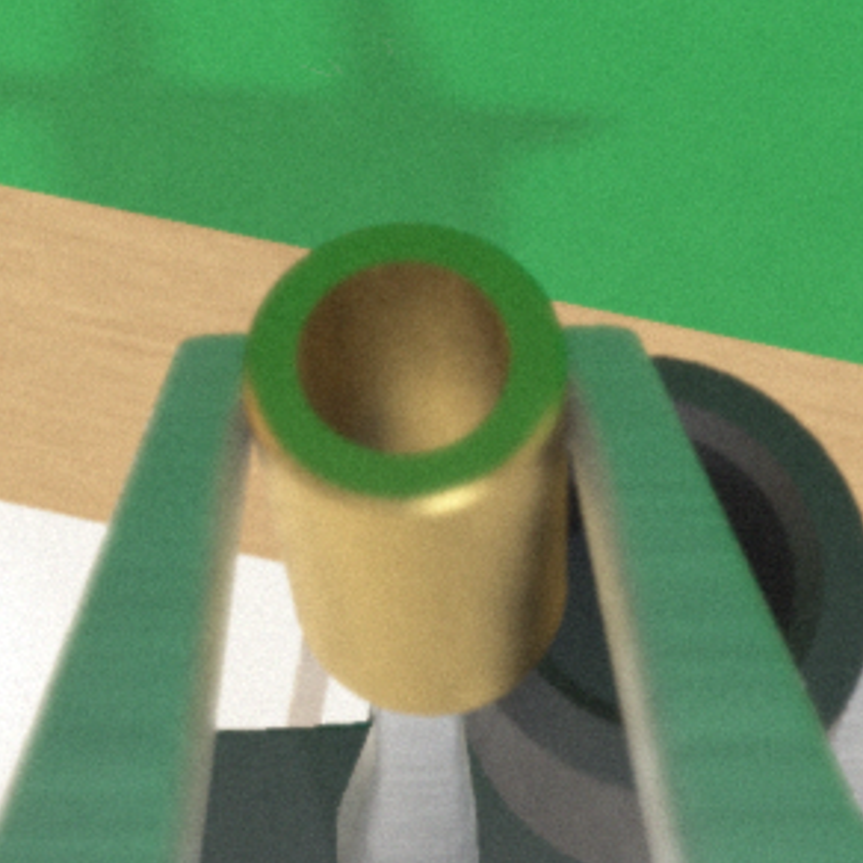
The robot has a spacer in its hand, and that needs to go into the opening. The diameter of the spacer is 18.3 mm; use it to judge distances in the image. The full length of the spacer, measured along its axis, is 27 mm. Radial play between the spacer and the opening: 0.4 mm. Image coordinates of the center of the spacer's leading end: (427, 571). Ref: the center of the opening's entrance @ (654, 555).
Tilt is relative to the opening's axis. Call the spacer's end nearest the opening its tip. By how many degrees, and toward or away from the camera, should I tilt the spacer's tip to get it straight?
5.6 degrees, away from the camera.
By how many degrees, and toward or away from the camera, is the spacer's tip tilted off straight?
5.6 degrees, toward the camera.
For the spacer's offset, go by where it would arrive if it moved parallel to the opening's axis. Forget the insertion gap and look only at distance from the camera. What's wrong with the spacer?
Too close to the camera.
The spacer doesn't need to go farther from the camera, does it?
Yes, it does.
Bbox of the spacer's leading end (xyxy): [291, 443, 565, 715]
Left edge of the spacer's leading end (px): (291, 565)
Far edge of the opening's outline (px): (647, 419)
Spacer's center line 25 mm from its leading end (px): (404, 368)
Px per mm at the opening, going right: 14.8
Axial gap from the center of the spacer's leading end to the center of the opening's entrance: 3.9 mm
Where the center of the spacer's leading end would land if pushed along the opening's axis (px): (430, 591)
